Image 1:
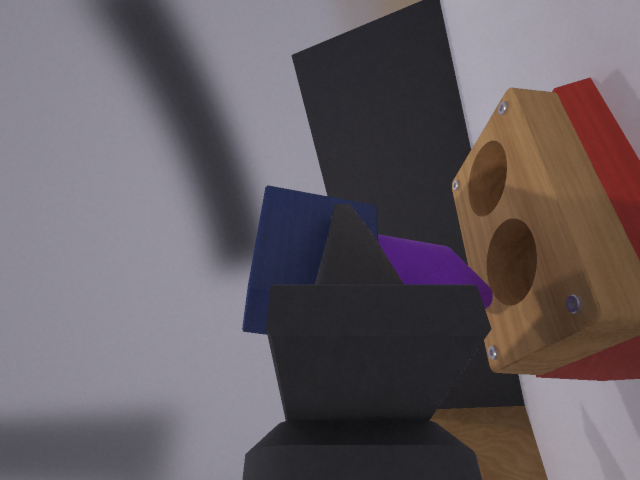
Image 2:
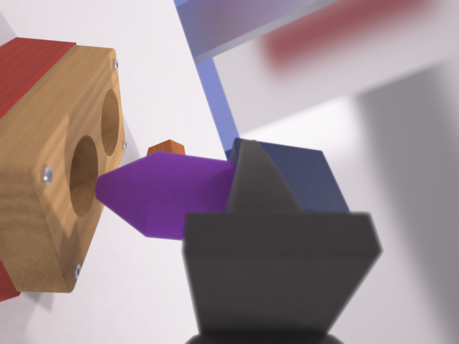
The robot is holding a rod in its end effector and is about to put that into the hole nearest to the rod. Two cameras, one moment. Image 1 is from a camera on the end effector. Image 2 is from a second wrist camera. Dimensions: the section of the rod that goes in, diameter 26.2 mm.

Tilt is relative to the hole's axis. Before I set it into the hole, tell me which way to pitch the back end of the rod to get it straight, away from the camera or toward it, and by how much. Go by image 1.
Away from the camera by 5°

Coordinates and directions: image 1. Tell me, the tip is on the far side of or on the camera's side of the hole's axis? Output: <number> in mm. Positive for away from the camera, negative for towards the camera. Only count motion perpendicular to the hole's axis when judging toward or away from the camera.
-0.8

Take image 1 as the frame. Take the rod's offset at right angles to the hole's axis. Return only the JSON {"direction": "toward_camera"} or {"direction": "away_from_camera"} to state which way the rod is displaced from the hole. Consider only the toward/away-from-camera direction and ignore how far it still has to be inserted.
{"direction": "toward_camera"}

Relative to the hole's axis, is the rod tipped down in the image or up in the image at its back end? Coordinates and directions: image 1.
up

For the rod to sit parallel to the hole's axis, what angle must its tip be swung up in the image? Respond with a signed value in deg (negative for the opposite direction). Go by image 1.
5

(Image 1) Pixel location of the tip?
(485, 297)

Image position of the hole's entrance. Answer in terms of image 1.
(508, 261)

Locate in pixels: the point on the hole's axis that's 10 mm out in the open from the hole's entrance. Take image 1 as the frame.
(477, 259)

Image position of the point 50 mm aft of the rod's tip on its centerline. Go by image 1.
(324, 272)

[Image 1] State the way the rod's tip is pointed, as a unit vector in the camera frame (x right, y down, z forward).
[0.98, 0.16, 0.15]

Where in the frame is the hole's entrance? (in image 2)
(85, 176)

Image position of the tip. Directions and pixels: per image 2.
(98, 187)

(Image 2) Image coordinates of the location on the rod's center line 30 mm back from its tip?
(198, 199)

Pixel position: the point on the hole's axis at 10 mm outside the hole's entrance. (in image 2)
(117, 178)

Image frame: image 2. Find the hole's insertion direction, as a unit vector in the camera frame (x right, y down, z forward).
[-0.99, -0.06, -0.08]

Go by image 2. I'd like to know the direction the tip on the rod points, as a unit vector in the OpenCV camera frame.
[-0.98, -0.13, -0.18]

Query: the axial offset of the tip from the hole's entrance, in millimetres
7.3 mm

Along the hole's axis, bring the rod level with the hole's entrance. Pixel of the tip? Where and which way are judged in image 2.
(72, 185)

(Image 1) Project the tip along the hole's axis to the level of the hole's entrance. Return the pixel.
(509, 298)
